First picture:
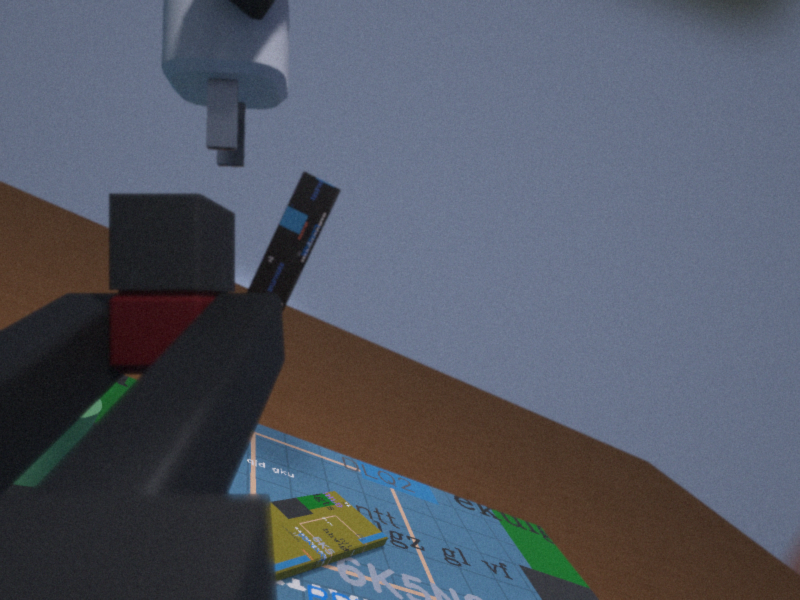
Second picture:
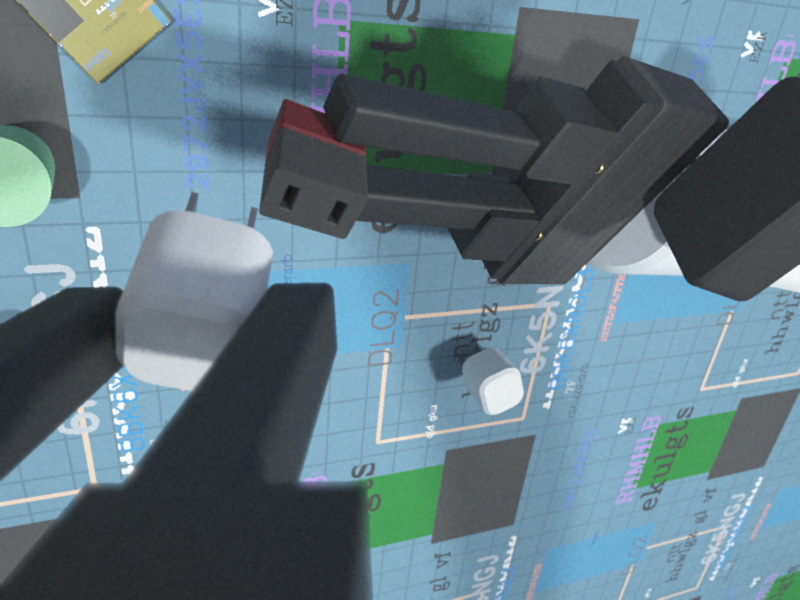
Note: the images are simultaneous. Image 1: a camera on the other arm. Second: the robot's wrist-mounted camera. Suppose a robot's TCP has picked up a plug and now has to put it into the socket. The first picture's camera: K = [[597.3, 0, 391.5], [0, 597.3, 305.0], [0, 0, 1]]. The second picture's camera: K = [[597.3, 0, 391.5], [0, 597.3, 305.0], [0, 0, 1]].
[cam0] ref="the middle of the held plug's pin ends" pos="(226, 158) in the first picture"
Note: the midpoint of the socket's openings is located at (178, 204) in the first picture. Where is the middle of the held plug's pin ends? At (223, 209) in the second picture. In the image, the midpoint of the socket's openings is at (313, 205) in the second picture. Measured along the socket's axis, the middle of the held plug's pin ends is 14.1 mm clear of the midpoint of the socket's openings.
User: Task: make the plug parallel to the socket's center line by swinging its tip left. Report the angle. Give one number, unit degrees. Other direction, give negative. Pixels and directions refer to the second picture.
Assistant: 3
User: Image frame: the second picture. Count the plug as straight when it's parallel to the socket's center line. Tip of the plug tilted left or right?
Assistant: Right
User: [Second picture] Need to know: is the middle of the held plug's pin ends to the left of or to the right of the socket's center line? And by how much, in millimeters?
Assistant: left, 20 mm
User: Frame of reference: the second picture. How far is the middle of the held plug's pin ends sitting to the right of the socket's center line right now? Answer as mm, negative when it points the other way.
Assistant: -20
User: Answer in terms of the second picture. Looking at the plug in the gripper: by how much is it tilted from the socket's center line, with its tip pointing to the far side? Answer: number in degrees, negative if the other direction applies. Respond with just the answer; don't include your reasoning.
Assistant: 1
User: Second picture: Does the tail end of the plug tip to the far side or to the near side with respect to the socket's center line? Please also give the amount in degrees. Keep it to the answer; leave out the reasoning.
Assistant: near side, 1°
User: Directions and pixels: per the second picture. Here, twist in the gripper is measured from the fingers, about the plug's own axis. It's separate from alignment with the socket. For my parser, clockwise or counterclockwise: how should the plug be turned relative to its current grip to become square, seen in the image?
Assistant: counterclockwise
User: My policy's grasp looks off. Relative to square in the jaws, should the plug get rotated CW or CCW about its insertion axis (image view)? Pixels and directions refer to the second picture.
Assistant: CCW
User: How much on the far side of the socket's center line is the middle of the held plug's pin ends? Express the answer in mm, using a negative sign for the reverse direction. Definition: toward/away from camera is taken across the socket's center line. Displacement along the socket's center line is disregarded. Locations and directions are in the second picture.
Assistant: -8
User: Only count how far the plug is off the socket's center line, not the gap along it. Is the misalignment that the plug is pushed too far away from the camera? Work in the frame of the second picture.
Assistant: No
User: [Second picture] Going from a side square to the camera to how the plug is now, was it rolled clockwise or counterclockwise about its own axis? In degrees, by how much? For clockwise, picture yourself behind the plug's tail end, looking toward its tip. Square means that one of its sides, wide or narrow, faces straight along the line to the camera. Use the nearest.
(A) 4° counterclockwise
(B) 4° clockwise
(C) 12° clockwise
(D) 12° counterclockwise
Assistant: A
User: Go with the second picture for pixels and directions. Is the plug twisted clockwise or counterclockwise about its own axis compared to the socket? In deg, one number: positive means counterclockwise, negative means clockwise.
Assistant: 6
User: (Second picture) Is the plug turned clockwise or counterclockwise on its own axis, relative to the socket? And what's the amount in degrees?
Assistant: counterclockwise, 6°
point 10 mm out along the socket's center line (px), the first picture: (177, 152)
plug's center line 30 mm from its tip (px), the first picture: (229, 30)
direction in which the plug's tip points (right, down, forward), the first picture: [-0.01, 1.00, -0.06]
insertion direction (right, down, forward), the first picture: [0.00, 1.00, 0.00]
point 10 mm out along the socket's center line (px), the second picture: (312, 233)
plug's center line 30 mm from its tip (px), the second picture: (195, 313)
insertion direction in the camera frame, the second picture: [-0.06, -0.78, 0.63]
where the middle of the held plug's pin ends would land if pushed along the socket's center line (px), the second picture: (230, 169)
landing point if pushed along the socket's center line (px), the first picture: (226, 220)
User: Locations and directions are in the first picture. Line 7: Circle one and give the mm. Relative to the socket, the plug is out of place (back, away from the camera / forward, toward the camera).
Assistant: Back, away from the camera, 20 mm
